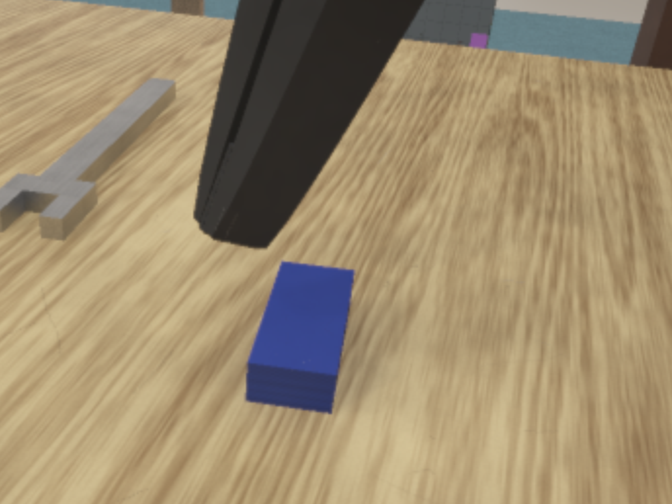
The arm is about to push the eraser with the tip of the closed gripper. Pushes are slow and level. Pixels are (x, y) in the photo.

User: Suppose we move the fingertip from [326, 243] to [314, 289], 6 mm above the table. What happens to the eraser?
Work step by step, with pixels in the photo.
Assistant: In the photo, it goes mostly down.
The center of mass is at [304, 330].
The push's line passes through the center of mass.
Pushing down, through the center of mass, slides it with almost no turn.
Answer: It slides along with almost no turn.
